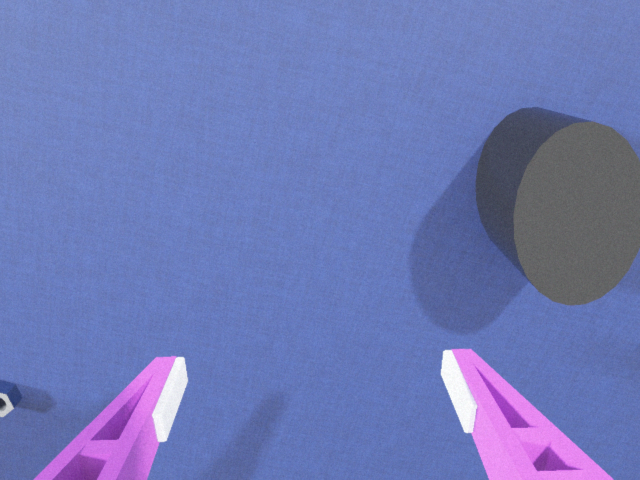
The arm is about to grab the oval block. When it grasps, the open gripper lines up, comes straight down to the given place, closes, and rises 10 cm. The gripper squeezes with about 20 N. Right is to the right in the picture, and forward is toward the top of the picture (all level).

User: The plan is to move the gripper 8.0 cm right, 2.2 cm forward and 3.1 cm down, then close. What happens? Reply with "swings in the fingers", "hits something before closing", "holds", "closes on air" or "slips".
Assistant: closes on air
